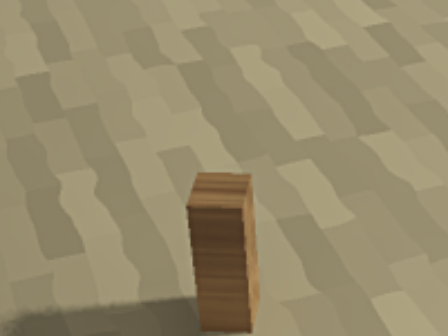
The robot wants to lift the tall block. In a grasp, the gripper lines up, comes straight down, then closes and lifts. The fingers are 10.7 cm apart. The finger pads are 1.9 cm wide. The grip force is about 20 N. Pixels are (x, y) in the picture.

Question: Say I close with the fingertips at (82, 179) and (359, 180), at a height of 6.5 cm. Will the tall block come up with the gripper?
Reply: No
